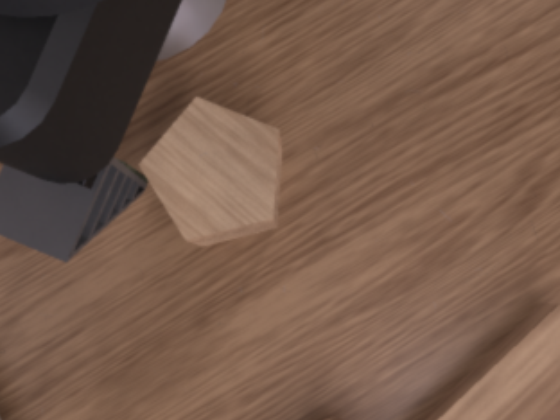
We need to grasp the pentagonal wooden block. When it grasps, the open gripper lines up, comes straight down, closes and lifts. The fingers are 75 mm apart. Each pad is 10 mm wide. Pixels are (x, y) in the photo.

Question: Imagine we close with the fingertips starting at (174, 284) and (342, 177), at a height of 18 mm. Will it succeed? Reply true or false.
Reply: false
